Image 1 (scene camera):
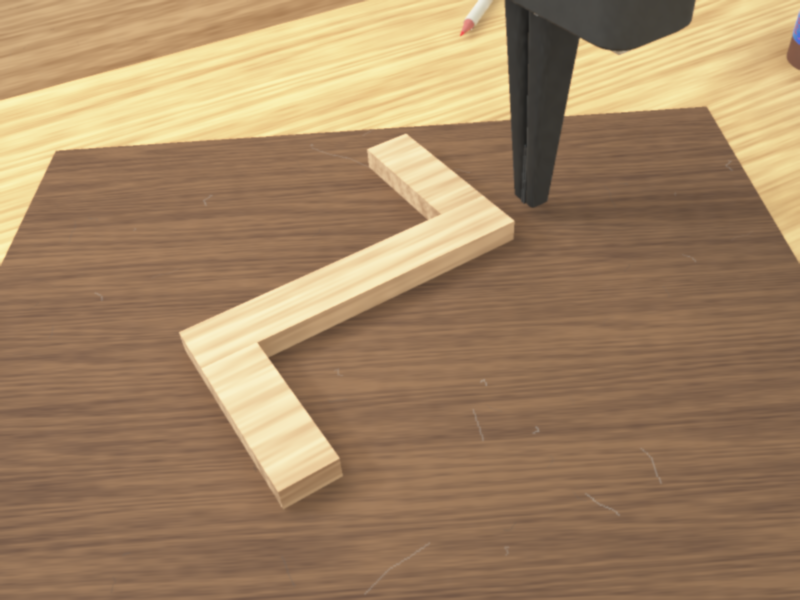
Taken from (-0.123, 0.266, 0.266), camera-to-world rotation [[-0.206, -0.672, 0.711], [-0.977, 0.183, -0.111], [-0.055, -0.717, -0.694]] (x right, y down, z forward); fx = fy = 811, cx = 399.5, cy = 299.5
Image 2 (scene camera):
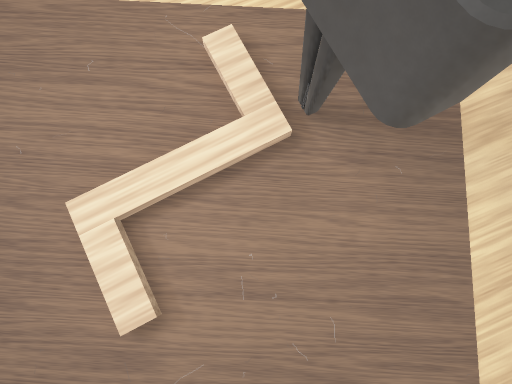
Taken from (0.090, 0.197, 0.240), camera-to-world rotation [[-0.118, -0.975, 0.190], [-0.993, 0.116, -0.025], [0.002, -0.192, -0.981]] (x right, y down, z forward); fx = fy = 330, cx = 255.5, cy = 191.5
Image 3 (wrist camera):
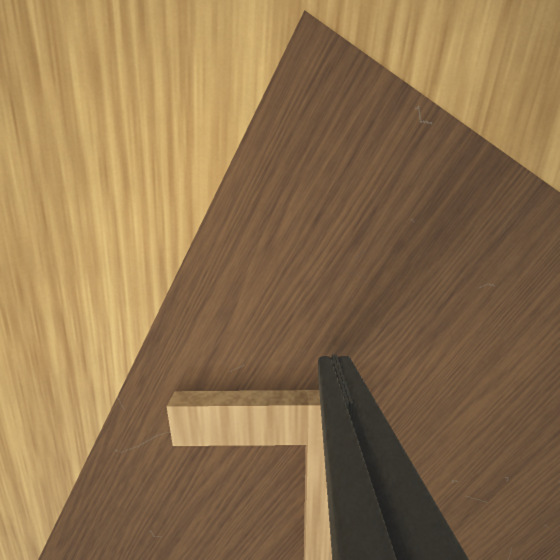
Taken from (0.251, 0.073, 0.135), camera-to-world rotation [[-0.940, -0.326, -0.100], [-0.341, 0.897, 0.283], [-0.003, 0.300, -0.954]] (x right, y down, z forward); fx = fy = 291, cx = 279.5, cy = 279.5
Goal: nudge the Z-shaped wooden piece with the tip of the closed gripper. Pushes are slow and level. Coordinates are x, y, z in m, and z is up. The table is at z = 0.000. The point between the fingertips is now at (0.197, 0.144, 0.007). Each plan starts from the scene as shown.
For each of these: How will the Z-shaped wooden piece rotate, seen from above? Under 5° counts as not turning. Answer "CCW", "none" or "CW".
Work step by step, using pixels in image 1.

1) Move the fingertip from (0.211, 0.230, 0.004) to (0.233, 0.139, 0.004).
Center of mass: (357, 282)
Path: (362, 216) to (518, 165)
Looking along the push, its line passes 0.047 m left of the center of mass.
Pushing on the left turns it clockwise.
Answer: CW

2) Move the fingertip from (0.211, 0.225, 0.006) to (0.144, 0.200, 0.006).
Center of mass: (357, 282)
Path: (371, 212) to (451, 288)
Looking along the push, its line passes 0.033 m left of the center of mass.
Pushing on the left turns it clockwise.
Answer: CW

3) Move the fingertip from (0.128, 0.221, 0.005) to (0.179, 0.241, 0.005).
Center of mass: (357, 282)
Path: (413, 322) to (351, 258)
Looking along the push, its line passes 0.008 m right of the center of mass.
Pushing on the right turns it counterclockwise.
Answer: CCW

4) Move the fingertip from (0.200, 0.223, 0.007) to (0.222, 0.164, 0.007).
Center of mass: (357, 282)
Path: (379, 222) to (478, 178)
Looking along the push, its line passes 0.032 m left of the center of mass.
Pushing on the left turns it clockwise.
Answer: CW

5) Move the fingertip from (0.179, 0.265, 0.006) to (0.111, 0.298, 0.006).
Center of mass: (357, 282)
Path: (303, 266) to (246, 383)
Looking along the push, its line passes 0.029 m right of the center of mass.
Pushing on the right turns it counterclockwise.
Answer: CCW

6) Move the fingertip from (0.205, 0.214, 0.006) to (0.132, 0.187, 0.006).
Center of mass: (357, 282)
Path: (394, 215) to (485, 300)
Looking along the push, its line passes 0.041 m left of the center of mass.
Pushing on the left turns it clockwise.
Answer: CW
